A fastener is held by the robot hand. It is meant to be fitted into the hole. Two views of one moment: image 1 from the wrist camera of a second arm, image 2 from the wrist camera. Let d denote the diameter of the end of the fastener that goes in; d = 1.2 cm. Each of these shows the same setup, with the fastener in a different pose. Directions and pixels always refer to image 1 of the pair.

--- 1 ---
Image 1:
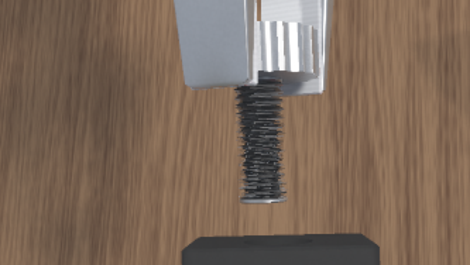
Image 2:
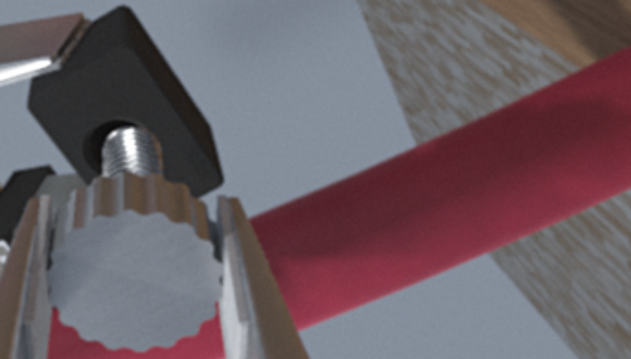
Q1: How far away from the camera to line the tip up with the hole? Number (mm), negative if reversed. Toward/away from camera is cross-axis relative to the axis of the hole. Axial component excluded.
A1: -5.0
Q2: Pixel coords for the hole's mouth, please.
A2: (277, 241)
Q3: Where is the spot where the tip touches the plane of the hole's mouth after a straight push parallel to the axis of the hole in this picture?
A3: (264, 239)

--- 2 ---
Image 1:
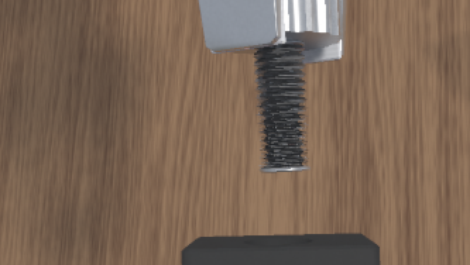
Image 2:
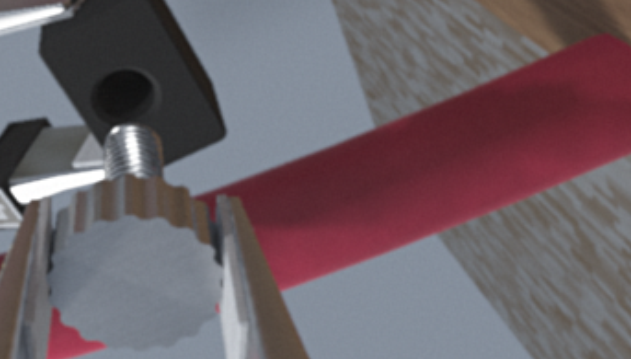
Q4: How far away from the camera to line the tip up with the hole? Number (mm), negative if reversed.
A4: 0.4
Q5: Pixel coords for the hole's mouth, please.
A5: (277, 241)
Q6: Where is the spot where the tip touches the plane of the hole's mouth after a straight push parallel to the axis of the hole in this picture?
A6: (287, 241)

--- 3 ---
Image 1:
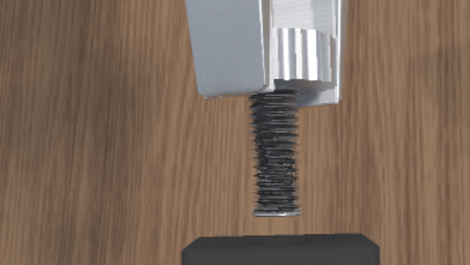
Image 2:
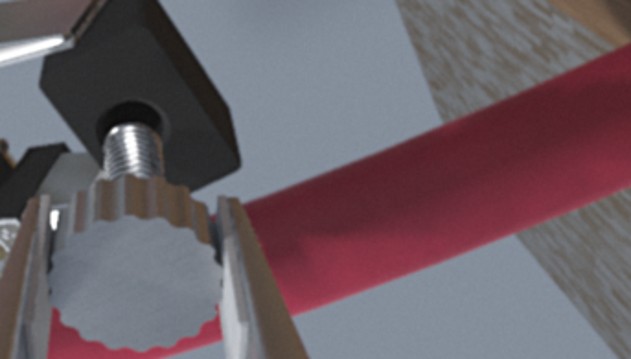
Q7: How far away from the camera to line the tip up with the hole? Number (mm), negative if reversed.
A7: 0.0
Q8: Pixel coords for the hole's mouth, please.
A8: (277, 241)
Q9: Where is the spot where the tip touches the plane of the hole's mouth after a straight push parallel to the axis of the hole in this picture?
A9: (277, 241)

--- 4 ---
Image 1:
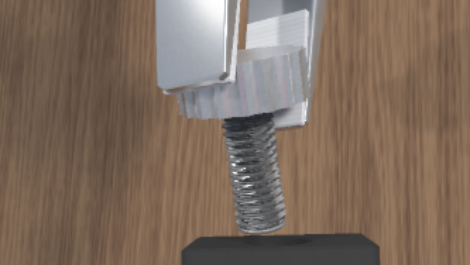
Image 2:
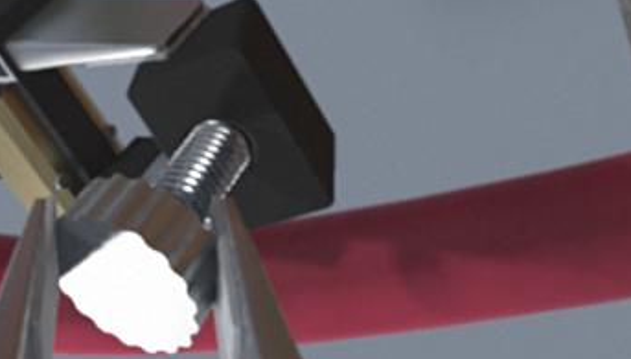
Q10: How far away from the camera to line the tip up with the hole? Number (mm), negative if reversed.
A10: -3.2
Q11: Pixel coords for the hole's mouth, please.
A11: (277, 241)
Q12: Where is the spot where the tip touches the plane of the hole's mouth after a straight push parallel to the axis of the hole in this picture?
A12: (262, 240)

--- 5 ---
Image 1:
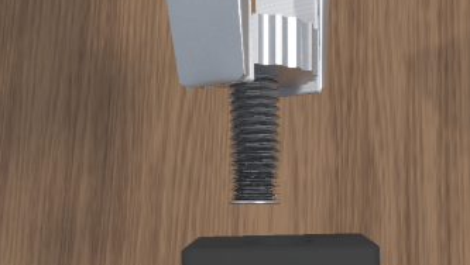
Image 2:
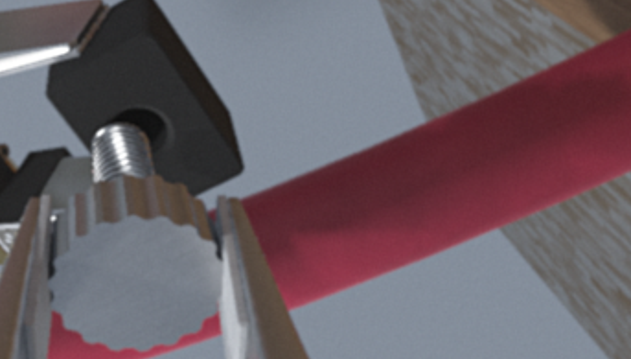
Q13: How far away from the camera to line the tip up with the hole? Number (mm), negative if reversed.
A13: 1.5
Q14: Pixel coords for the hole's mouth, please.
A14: (277, 241)
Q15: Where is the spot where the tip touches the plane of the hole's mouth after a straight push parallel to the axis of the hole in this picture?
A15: (255, 242)
